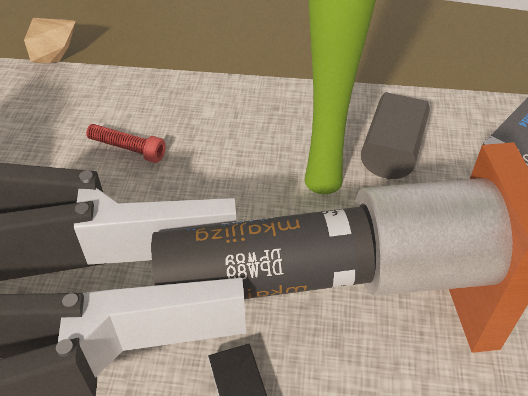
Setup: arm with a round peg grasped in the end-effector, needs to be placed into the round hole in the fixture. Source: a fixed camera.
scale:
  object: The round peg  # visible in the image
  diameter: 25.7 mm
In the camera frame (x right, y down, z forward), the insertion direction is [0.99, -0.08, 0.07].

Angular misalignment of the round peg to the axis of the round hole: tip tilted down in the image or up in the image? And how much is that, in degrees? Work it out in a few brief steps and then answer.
Tip at x=364, y=244
50 mm back along its center line: x=216, y=263
If it were straight, that would be at x=216, y=257
The difference has a component of 6.0 px down in the image
At about 3.03 px/mm, that's 6.0 / 3.03 = 2.0 mm
Its rear end leans asin(2.0 / 50) = 2° that way, so its tip points up in the image
Final answer: up, 2°
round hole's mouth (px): x=366, y=241
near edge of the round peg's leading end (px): x=373, y=243
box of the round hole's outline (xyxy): [357, 203, 376, 280]
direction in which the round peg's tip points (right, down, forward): [0.99, -0.12, 0.05]
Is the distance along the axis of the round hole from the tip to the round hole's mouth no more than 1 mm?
yes
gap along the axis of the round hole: 0.7 mm
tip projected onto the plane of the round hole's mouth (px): x=366, y=244
